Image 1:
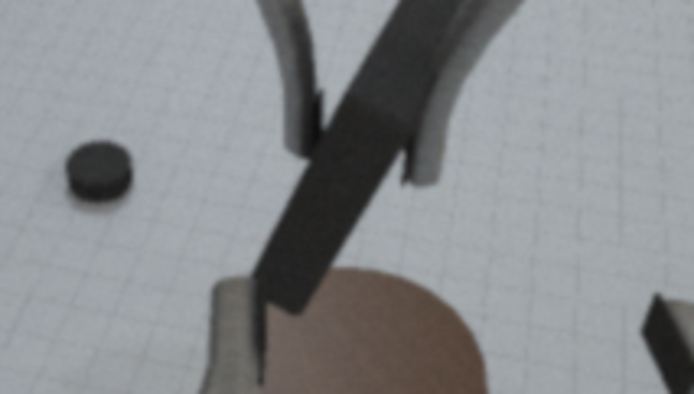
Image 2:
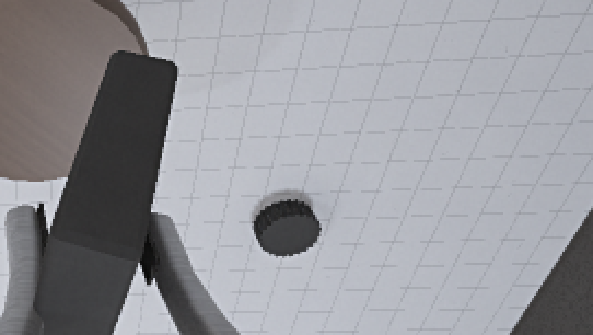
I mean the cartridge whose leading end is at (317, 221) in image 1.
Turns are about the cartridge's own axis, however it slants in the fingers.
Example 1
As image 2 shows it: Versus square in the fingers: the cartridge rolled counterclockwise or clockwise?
clockwise
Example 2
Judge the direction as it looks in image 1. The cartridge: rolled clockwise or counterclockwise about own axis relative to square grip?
clockwise
